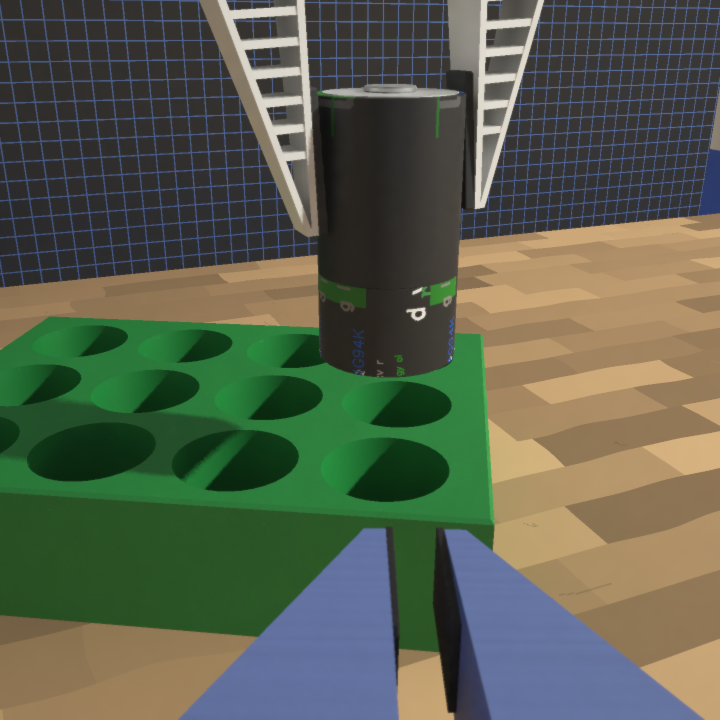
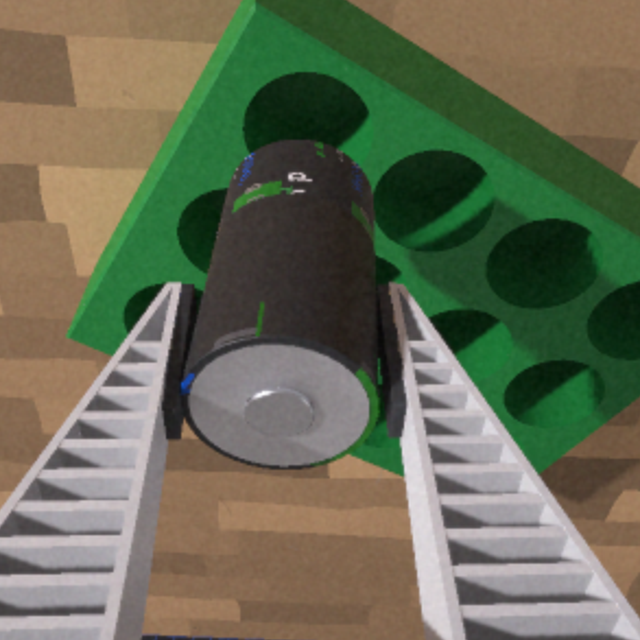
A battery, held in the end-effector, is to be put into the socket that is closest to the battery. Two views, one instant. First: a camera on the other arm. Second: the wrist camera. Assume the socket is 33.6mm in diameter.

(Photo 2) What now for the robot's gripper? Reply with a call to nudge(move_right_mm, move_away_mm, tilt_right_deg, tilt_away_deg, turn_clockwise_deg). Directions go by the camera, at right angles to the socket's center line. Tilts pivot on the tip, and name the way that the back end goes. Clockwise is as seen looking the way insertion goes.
nudge(0.0, -0.1, 0, 0, 0)
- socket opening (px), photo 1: [385, 467]
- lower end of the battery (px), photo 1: [386, 352]
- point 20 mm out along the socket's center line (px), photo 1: [386, 397]
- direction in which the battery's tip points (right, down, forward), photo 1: [0.00, 0.93, 0.38]
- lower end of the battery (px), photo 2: [300, 203]
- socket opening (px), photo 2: [308, 132]
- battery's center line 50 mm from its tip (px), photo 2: [284, 362]
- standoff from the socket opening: 32.3 mm
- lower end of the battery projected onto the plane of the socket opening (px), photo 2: [308, 133]
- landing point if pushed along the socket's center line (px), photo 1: [385, 467]
